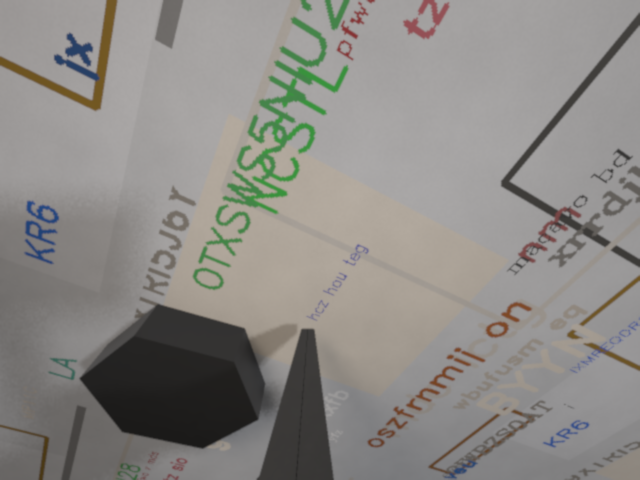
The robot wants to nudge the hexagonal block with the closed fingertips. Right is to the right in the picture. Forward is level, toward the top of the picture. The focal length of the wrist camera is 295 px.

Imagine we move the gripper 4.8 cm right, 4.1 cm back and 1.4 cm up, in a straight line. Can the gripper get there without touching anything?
Yes.

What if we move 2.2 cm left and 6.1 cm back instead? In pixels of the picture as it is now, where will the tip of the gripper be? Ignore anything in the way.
[269, 415]

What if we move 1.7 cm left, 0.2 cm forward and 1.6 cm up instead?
[264, 356]

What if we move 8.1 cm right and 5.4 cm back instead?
[462, 407]
